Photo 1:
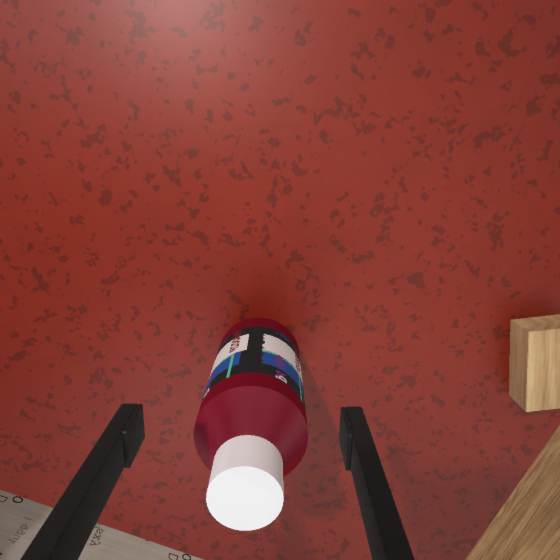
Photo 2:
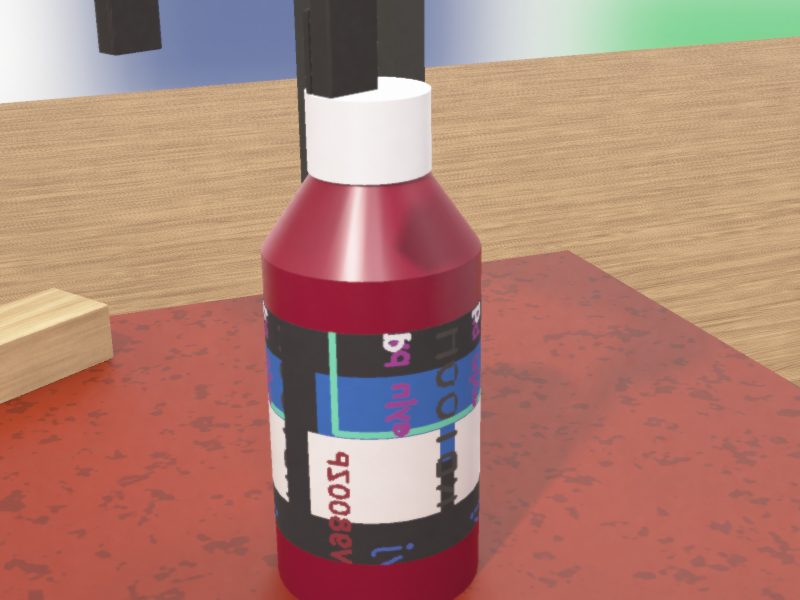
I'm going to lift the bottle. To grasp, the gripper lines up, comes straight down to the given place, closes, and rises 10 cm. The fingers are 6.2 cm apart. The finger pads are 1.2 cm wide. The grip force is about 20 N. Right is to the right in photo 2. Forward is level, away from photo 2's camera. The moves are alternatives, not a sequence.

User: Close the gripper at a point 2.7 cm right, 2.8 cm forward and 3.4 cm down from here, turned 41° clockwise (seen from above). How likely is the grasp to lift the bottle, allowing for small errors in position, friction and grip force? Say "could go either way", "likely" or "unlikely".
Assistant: likely

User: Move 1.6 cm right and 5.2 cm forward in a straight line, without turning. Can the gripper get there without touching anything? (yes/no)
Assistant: yes

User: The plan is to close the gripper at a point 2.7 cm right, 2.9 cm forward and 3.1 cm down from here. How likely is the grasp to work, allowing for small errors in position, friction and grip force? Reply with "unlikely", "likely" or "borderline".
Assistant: likely

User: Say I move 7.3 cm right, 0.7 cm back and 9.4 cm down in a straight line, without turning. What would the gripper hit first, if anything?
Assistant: The bottle

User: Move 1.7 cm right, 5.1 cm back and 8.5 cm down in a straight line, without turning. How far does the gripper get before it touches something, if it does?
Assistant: All the way

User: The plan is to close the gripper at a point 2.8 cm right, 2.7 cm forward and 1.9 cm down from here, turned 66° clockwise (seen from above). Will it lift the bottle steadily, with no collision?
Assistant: Yes

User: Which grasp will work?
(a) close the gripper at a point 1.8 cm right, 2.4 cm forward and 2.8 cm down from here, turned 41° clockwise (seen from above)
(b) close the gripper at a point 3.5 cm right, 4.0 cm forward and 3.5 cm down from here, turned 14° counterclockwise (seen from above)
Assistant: (a)

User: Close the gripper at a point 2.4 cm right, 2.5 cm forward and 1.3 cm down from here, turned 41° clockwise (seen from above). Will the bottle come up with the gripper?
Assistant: Yes.

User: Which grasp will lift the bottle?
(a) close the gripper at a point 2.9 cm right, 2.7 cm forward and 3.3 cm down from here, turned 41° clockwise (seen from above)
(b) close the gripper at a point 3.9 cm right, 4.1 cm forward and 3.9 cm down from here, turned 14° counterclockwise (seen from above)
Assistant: (a)
